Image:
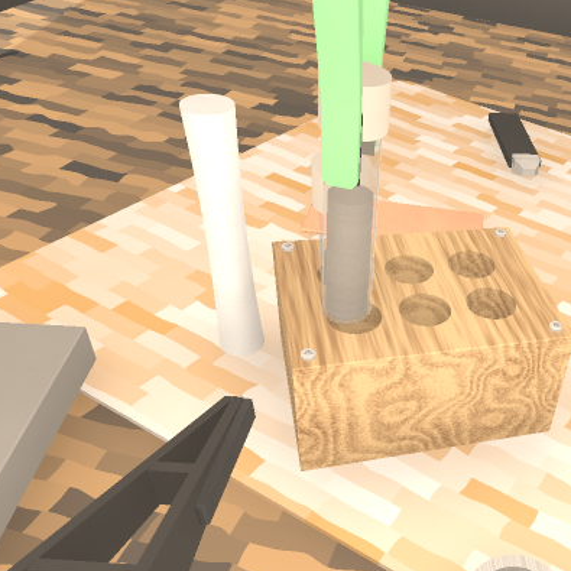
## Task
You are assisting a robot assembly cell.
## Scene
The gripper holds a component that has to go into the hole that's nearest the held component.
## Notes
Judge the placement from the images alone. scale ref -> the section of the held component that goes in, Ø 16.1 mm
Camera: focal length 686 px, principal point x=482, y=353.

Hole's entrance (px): x=354, y=316
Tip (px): x=346, y=310
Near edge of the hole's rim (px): x=355, y=334
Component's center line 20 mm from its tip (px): x=348, y=261
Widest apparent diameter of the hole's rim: 55 px
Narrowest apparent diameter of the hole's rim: 34 px
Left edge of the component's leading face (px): x=324, y=310
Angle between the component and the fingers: 0°
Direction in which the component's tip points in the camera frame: [-0.16, 0.75, 0.64]
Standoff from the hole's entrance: 2 mm
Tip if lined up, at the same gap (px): x=354, y=311
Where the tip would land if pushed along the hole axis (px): x=346, y=315
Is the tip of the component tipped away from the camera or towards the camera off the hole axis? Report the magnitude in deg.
1° towards
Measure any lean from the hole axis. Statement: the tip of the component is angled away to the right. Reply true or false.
false
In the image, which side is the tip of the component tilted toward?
Left
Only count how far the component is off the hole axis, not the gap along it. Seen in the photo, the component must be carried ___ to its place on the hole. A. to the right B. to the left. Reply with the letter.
A
